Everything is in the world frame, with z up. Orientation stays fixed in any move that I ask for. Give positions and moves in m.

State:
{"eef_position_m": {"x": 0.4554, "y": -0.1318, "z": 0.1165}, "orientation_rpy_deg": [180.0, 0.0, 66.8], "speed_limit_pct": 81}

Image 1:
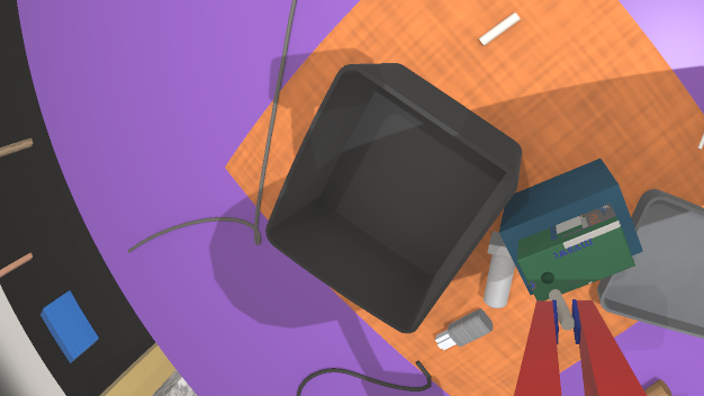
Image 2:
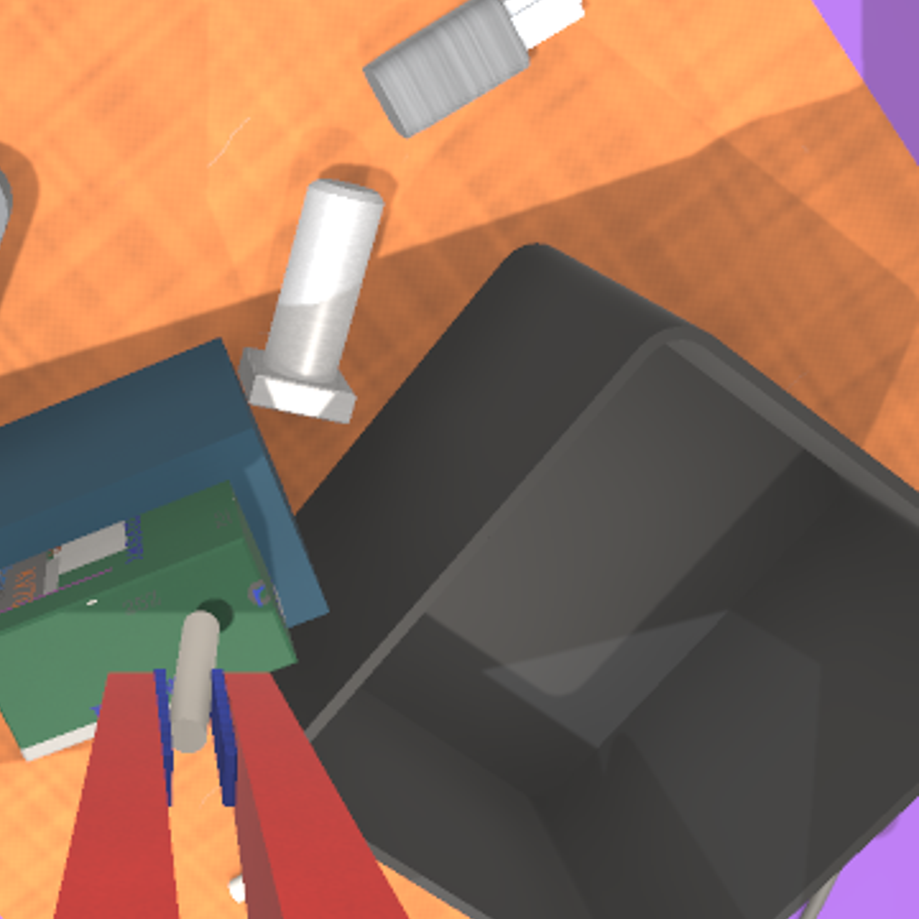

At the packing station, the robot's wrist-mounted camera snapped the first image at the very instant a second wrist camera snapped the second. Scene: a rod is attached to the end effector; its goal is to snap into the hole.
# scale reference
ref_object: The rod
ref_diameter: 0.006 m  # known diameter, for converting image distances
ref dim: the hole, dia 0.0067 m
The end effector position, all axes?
{"x": 0.4554, "y": -0.1318, "z": 0.1165}
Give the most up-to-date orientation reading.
[180.0, 0.0, 66.8]
